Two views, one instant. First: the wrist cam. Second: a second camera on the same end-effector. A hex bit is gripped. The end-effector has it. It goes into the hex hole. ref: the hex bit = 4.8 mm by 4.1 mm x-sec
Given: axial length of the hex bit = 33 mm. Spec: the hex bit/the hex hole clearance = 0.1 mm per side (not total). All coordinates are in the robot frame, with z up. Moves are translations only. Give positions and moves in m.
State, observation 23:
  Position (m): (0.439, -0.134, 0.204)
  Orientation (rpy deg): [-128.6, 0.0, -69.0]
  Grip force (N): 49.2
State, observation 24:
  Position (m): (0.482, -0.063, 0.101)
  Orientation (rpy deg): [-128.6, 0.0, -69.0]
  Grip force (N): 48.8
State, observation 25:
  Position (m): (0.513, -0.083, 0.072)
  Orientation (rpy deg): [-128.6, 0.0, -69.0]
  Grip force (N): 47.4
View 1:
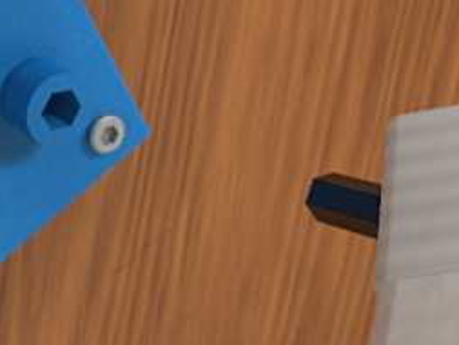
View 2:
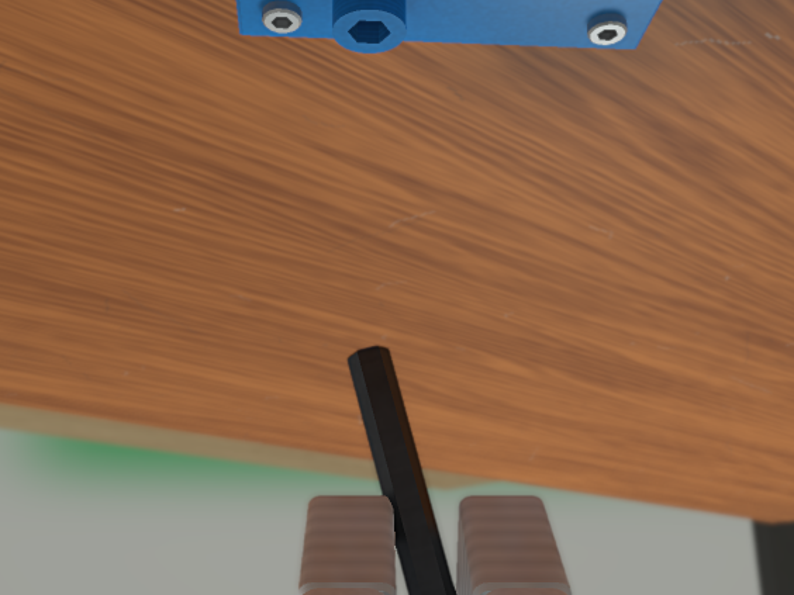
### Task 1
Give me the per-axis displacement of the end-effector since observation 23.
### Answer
(0.074, 0.051, -0.132)
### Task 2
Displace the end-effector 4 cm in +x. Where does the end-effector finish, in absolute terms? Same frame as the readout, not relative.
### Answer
(0.553, -0.083, 0.072)
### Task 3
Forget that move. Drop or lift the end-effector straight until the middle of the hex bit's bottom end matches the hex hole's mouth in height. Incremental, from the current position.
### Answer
(0.000, 0.000, -0.037)
